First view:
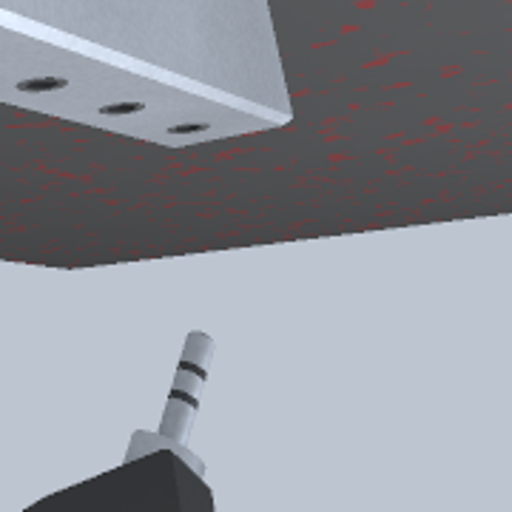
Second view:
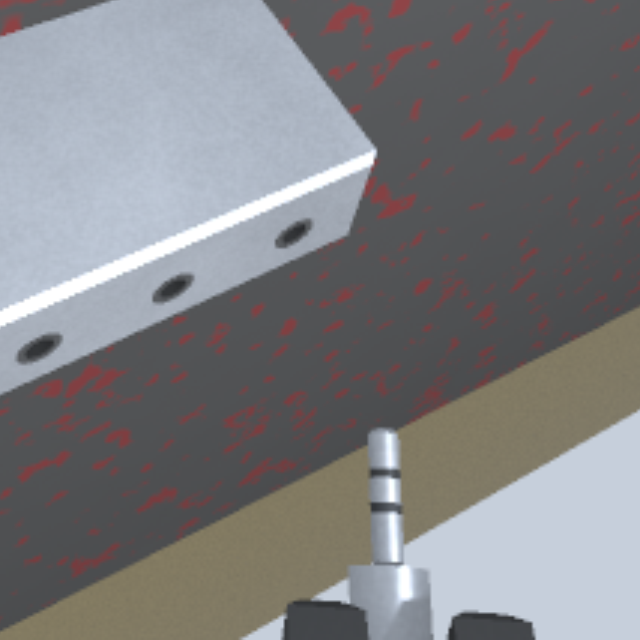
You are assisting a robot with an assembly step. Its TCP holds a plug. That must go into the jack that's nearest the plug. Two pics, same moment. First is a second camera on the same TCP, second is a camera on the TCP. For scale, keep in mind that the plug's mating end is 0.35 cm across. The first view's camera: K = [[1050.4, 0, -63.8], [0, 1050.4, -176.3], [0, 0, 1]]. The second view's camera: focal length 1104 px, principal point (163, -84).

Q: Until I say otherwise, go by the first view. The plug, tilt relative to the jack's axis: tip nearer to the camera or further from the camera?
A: Further

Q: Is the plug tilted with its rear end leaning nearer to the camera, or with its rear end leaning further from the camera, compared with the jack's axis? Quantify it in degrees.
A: 22° nearer

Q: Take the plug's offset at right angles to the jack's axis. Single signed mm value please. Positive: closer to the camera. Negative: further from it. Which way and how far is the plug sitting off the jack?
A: 3.0

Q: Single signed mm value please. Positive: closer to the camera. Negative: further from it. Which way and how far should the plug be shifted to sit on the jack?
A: -3.0

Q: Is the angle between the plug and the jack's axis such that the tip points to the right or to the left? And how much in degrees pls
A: 25° right

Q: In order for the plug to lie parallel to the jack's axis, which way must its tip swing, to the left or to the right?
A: Left

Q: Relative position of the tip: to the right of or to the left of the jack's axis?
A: Left

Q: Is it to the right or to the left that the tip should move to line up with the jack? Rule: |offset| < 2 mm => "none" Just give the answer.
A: Right
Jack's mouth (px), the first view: (188, 128)
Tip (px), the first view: (202, 336)
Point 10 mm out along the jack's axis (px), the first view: (201, 204)
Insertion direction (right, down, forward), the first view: [-0.06, -0.87, 0.48]
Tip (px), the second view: (382, 430)
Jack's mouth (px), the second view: (293, 233)
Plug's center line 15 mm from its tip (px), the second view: (389, 579)
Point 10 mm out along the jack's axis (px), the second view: (336, 297)
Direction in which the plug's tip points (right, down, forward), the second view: [0.06, -0.83, 0.55]
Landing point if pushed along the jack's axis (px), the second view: (267, 249)
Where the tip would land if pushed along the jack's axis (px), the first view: (167, 126)

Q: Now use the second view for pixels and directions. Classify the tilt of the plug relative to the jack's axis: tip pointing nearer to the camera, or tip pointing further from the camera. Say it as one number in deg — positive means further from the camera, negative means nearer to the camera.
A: -1

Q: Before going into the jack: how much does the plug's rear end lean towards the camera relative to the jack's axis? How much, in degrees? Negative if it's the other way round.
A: -1
